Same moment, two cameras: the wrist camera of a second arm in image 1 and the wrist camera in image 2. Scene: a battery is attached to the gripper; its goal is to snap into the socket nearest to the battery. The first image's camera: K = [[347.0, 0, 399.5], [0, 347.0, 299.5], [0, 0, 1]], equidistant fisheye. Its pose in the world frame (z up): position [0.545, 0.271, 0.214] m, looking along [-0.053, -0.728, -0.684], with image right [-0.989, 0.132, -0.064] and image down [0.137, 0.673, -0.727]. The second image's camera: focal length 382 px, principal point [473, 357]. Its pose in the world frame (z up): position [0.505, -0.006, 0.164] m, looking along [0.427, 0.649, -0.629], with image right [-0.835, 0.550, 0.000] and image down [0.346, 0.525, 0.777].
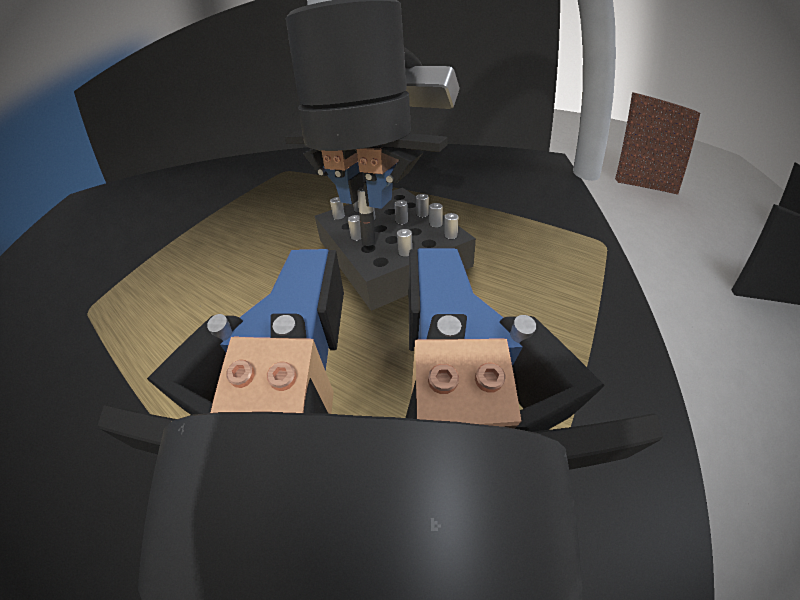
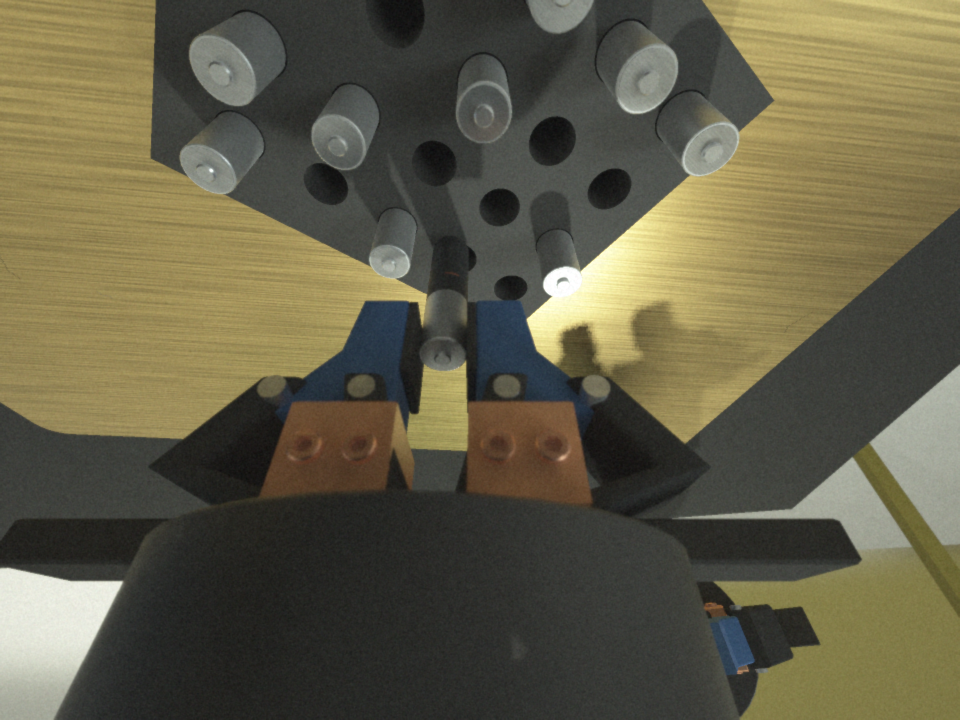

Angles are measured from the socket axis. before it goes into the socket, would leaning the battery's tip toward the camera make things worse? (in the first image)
yes

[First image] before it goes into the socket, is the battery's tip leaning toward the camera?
yes

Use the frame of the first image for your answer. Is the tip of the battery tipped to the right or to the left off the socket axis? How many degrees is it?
3 deg left

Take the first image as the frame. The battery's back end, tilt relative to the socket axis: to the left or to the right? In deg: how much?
3 deg right

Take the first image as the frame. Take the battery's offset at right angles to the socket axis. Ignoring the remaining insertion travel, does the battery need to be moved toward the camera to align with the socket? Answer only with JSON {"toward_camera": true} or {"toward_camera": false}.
{"toward_camera": true}
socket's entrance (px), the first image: [368, 248]
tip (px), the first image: [368, 242]
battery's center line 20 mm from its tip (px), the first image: [366, 219]
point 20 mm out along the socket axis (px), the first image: [365, 226]
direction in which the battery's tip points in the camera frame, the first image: [0.02, 0.79, 0.62]
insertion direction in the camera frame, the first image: [0.06, 0.73, 0.68]
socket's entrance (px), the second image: [458, 259]
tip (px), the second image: [451, 251]
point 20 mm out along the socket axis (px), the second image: [456, 303]
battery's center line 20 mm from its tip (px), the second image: [447, 290]
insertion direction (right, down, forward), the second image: [0.00, -0.78, 0.63]
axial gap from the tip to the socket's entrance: 2.0 mm
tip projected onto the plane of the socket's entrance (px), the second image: [451, 247]
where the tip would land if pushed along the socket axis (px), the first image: [368, 245]

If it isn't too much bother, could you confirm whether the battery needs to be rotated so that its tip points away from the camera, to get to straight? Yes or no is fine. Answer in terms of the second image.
No

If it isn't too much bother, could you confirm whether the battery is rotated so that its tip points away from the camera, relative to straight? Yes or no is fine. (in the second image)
Yes
